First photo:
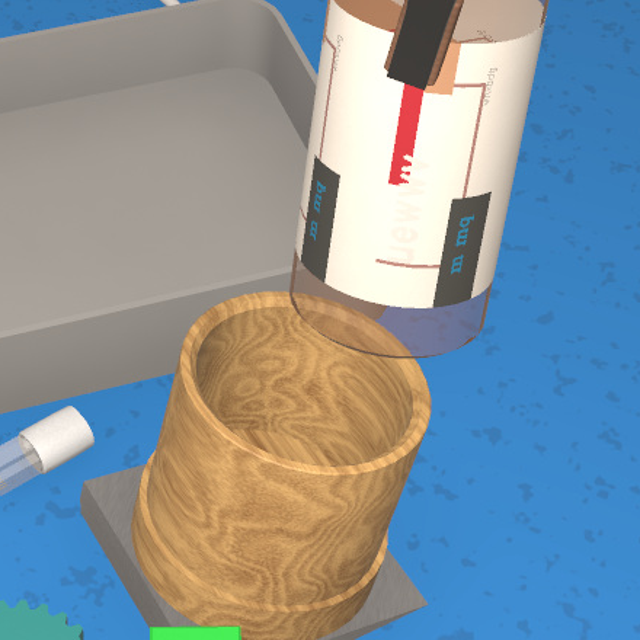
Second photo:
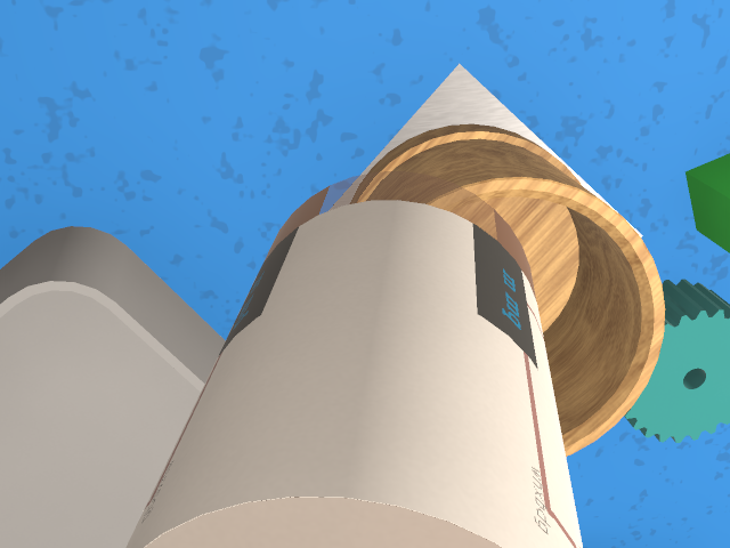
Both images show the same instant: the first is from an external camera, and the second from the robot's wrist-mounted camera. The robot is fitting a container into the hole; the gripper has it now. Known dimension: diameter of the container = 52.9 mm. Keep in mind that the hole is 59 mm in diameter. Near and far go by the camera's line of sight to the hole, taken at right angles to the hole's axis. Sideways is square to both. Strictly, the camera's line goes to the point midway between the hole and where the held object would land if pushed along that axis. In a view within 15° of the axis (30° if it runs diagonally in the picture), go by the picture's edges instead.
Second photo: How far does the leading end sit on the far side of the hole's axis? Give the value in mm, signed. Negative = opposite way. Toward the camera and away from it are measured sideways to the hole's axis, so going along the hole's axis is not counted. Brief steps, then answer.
The second photo: leading end at (396, 295), hole at (508, 332)
The first photo: leading end at (385, 307), hole at (306, 377)
Let g be the gap along the axis, d the offset away from the second photo's camera, and s the offset to the right in the second photo
s ≈ -18.7 mm
In the second photo it looks -16.4 mm out along the axis: 0.41 g + 0.9 d + 0.11 s = -16.4
In the first photo it looks 24.5 mm out along the axis: 0.74 g - 0.2 d - 0.64 s = 24.5
Solving: g = 11.2 mm, d = -21.1 mm
Final answer: -21.1
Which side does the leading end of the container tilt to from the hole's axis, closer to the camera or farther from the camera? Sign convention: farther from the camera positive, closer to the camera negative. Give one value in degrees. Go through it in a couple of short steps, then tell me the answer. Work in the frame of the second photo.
Leading end at (396, 295)
50 mm back along its center line: (375, 454)
If it were straight, that would be at (420, 411)
The difference has a component of 29.1 px farther from the camera
At about 6.34 px/mm, that's 29.1 / 6.34 = 4.6 mm
Its back end leans asin(4.6 / 50) = 5° that way, so its leading end points closer to the camera
Final answer: -5
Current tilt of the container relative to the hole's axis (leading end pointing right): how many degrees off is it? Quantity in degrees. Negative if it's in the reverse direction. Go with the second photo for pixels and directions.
10
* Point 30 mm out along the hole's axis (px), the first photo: (333, 293)
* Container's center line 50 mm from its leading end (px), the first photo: (413, 143)
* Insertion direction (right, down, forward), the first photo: [-0.16, 0.77, 0.62]
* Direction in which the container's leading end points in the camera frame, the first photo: [-0.07, 0.87, 0.48]
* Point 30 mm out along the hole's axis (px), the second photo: (540, 393)
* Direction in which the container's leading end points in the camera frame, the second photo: [0.11, -0.44, 0.89]
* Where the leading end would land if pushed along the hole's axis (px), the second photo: (393, 277)
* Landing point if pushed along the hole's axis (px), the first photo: (375, 337)
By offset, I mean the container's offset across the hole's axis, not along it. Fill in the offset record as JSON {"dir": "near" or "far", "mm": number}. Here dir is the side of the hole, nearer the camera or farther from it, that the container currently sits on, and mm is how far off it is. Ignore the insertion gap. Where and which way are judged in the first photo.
{"dir": "far", "mm": 24.4}
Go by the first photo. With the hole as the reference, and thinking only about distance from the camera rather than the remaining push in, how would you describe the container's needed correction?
Closer to the camera
